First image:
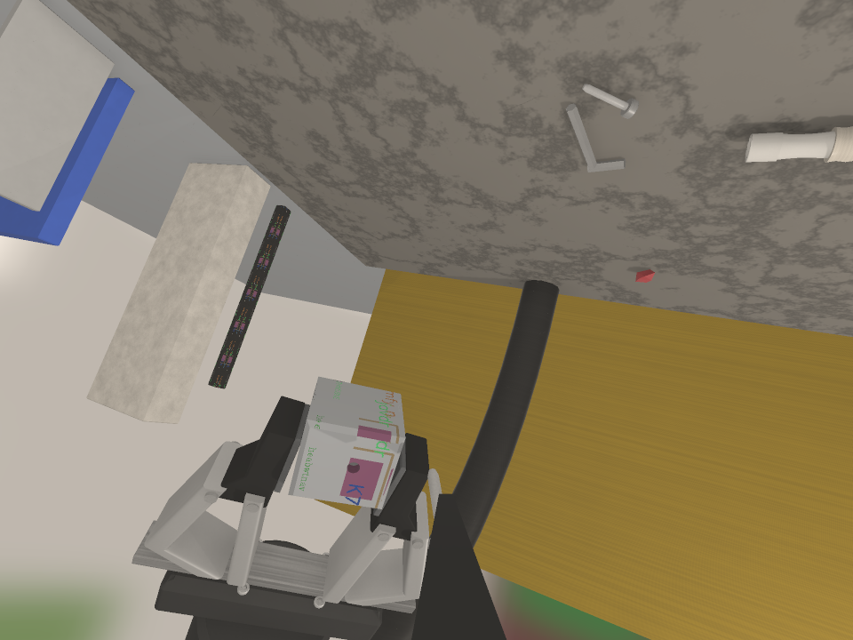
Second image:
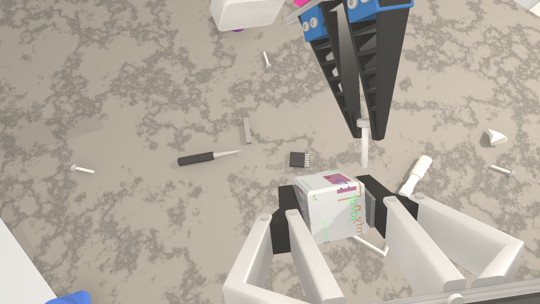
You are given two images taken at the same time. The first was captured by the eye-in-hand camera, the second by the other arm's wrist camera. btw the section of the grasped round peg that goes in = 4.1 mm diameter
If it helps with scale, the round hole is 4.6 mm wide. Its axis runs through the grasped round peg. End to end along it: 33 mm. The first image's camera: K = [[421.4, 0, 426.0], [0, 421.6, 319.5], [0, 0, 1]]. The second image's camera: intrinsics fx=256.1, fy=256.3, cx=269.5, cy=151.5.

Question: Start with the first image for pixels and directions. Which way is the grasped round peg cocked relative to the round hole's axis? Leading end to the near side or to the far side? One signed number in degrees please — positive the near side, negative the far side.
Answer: 5
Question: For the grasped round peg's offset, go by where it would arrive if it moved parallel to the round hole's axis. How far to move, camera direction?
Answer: 4.5 mm toward the camera.
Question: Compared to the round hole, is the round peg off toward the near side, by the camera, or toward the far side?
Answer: Toward the far side, 4.5 mm.
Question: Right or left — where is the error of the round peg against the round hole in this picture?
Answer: Right
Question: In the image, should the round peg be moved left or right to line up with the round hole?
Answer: Left
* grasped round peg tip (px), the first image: (432, 471)
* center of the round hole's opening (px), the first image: (353, 467)
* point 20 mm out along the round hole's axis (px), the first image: (350, 510)
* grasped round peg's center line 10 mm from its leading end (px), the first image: (435, 493)
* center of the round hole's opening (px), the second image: (327, 177)
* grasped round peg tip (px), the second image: (364, 167)
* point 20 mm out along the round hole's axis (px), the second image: (324, 146)
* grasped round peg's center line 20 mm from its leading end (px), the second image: (364, 138)
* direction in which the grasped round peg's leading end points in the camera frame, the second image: [0.09, 0.95, 0.29]
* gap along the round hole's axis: 0.3 mm
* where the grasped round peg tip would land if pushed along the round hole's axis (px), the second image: (364, 168)
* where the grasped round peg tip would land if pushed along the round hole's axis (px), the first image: (432, 470)
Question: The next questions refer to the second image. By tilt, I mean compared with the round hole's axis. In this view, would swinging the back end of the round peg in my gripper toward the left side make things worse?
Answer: No
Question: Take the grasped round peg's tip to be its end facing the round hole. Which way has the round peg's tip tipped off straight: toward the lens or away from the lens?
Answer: Away from the lens, by 4°.
